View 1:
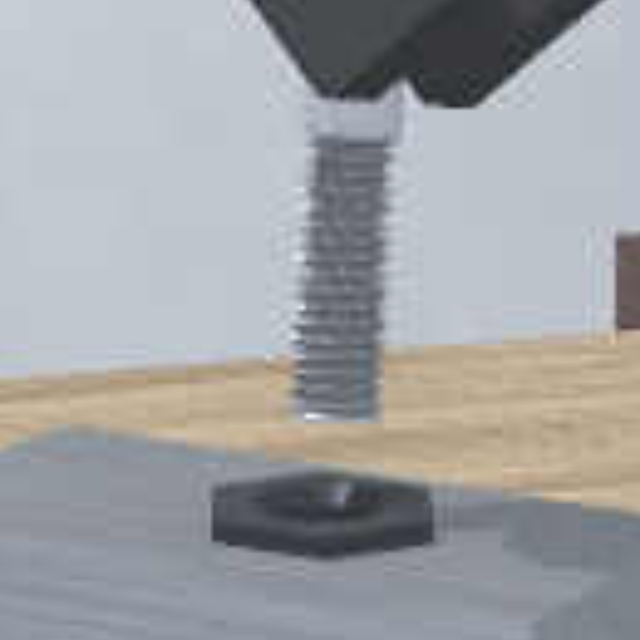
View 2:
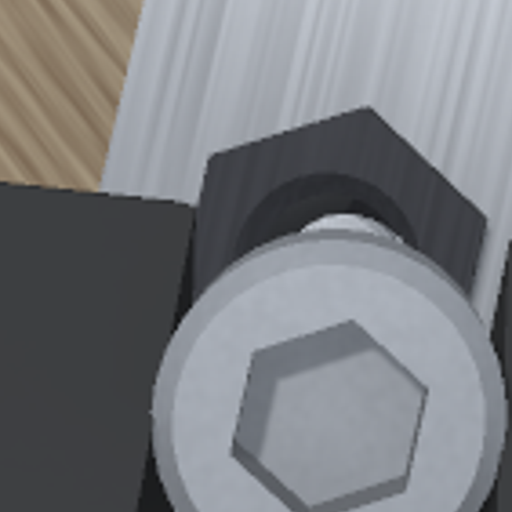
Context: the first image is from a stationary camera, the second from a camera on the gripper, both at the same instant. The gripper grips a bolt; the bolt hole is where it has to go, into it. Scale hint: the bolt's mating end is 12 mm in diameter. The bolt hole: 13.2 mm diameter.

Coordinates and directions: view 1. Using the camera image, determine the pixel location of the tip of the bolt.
(333, 418)
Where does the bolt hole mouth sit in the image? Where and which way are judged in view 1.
(322, 502)
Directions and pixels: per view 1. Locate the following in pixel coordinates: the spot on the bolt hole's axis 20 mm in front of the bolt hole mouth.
(320, 337)
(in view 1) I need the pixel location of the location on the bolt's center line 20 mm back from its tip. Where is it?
(344, 249)
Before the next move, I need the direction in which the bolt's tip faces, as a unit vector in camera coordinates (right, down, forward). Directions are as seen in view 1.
[-0.10, 0.97, 0.23]
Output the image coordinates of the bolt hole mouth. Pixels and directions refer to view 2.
(326, 268)
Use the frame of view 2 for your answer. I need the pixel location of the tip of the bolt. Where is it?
(346, 282)
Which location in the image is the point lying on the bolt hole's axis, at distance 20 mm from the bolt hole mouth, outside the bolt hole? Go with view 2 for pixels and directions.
(277, 287)
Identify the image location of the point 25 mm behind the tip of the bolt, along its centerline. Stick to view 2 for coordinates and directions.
(341, 321)
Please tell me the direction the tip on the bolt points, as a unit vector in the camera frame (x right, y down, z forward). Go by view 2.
[-0.08, 0.06, 1.00]
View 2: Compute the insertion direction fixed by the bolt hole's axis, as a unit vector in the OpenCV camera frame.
[0.09, 0.08, 0.99]
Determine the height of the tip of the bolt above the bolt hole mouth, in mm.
9.4
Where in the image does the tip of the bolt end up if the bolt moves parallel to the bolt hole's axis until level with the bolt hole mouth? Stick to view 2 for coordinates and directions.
(365, 274)
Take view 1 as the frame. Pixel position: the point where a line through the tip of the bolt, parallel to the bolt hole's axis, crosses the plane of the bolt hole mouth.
(334, 495)
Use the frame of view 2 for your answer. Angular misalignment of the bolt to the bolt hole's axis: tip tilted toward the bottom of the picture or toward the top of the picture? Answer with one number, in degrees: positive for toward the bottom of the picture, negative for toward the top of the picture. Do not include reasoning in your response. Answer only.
-1.5
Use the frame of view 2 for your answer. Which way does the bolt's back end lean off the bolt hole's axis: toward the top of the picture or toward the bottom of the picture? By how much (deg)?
1.5° down
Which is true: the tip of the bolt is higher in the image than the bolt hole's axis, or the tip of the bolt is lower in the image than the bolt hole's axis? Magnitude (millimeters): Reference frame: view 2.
0.5 mm lower
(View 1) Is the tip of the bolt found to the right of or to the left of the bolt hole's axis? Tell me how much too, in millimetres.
1.5 mm right
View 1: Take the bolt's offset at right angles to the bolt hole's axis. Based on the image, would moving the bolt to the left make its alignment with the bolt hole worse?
No
